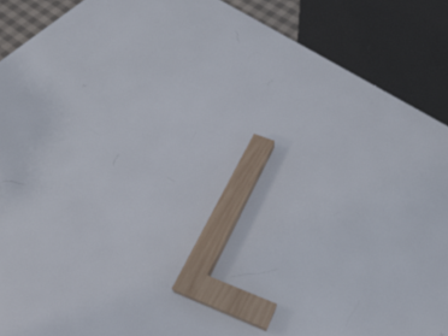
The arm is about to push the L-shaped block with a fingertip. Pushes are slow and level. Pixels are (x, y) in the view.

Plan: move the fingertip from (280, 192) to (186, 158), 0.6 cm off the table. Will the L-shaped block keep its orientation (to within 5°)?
No
